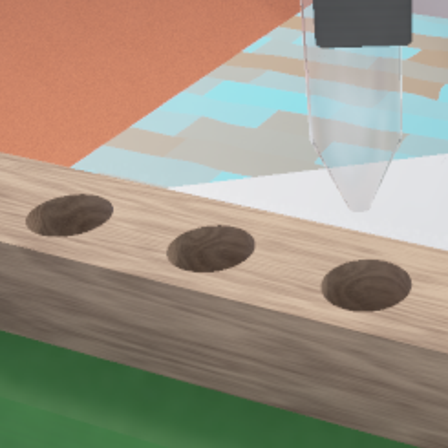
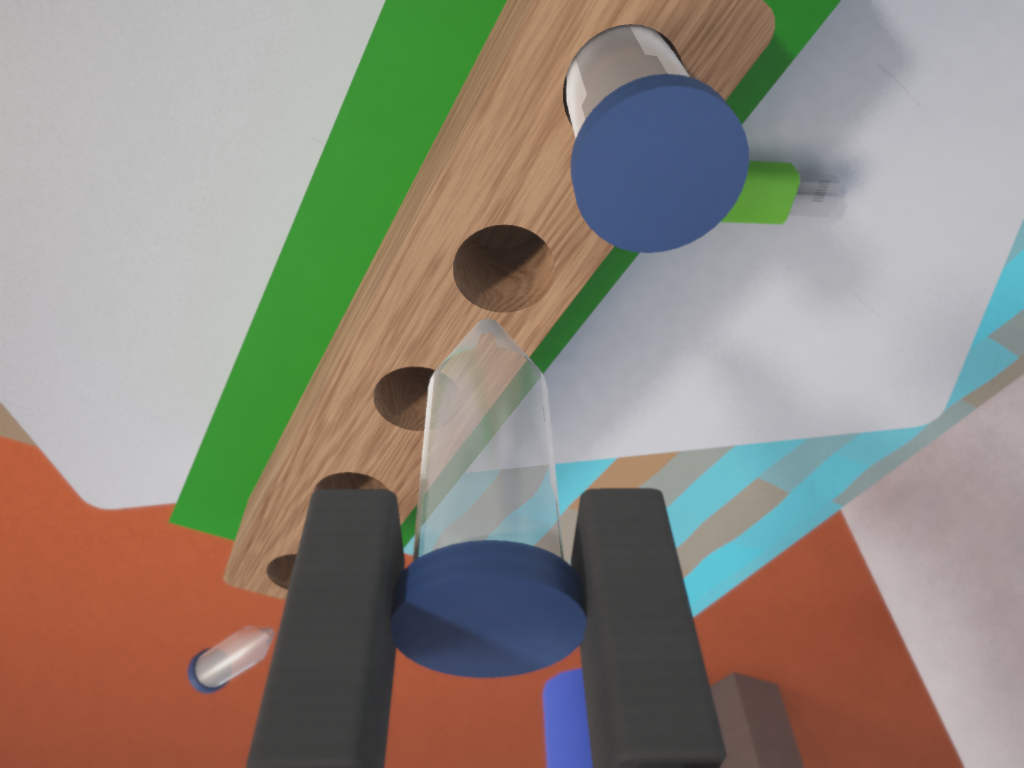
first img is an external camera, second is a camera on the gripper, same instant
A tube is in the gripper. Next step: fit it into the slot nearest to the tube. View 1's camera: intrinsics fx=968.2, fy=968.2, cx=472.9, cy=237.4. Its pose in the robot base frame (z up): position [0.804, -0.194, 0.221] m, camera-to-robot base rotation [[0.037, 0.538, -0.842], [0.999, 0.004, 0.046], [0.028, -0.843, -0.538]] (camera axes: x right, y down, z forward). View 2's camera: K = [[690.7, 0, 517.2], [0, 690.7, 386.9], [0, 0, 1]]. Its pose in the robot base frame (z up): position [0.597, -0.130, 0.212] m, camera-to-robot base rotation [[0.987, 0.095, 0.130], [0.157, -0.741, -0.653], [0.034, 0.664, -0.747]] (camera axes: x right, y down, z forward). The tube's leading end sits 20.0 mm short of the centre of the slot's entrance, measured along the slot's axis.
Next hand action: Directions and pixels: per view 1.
Shift the tube 1.0 mm right and 3.5 mm toward the camera. Then guide it straight in.
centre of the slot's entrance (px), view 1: [366, 284]
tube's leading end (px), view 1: [359, 206]
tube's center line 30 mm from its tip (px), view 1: [354, 88]
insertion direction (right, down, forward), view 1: [-0.03, 0.84, 0.54]
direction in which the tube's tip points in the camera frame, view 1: [-0.03, 0.84, 0.54]
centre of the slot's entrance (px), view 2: [504, 270]
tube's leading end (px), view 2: [487, 329]
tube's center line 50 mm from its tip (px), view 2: [488, 543]
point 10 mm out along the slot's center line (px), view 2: [505, 297]
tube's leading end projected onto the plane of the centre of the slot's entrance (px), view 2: [487, 273]
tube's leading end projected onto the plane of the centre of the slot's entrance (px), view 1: [362, 276]

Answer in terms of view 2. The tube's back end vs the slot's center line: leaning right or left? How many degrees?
0 degrees
